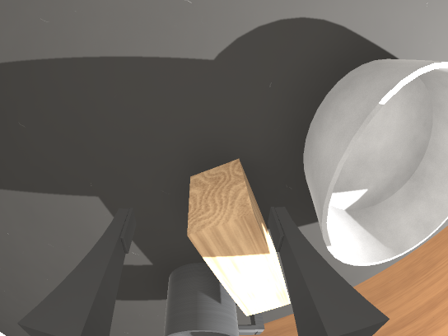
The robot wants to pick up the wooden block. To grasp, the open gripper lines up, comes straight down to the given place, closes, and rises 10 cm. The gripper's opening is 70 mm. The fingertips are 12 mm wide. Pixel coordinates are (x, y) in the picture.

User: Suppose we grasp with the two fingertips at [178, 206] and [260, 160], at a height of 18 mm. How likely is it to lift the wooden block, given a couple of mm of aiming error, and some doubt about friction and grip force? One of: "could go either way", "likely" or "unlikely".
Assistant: likely
